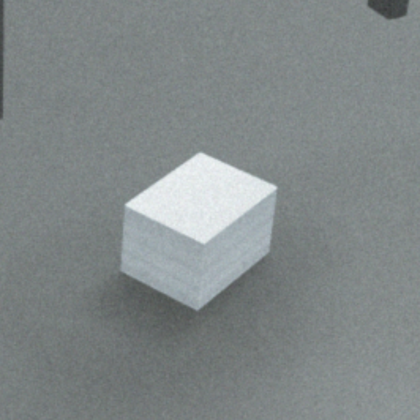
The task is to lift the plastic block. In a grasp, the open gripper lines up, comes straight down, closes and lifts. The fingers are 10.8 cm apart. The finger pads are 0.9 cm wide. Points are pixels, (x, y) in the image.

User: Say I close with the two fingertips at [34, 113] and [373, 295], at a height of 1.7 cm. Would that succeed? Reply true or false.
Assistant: true
